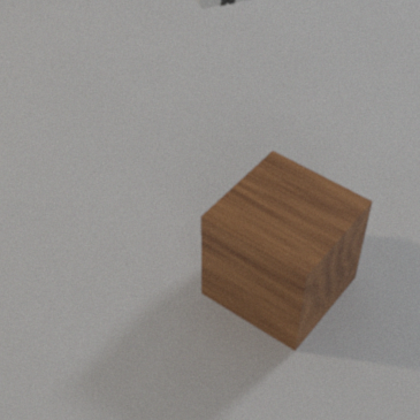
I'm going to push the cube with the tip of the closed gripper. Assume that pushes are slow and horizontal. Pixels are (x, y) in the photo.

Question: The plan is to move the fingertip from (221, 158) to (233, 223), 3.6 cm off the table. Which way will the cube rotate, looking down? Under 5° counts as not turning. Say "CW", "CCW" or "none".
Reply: CCW
